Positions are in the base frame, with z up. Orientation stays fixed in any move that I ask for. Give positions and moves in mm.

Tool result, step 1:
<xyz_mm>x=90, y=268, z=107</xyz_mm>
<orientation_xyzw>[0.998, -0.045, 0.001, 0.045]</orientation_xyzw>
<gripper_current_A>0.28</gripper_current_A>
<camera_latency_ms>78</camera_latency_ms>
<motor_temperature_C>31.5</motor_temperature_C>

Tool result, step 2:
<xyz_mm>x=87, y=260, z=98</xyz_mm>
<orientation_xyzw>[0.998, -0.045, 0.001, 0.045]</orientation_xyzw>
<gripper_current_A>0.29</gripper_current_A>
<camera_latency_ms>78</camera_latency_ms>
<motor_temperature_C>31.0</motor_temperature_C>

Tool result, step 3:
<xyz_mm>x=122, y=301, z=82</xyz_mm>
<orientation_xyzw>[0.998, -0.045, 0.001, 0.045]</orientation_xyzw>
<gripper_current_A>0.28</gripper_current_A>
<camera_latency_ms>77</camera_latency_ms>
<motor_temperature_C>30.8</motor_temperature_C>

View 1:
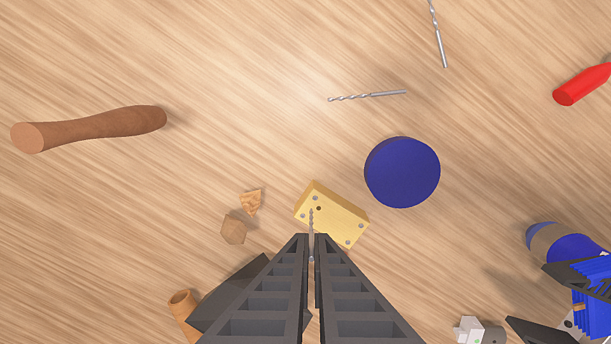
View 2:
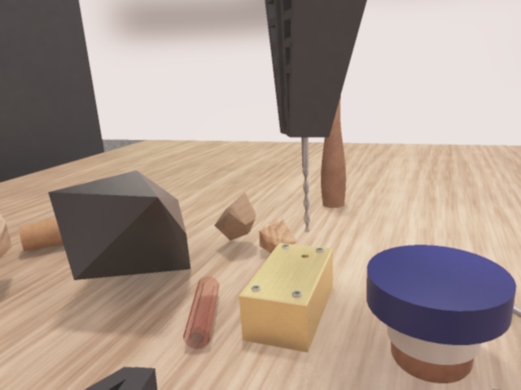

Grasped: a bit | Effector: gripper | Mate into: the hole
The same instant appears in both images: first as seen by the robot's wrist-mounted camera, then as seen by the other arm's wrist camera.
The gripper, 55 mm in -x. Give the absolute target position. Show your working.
Now at x=122, y=301, z=82
Move by x=-55, y=0, z=0
x: 122 - 55 = 67
y: 301 + 0 = 301
z: 82 + 0 = 82
Final answer: x=67, y=301, z=82
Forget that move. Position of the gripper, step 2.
x=87, y=260, z=98
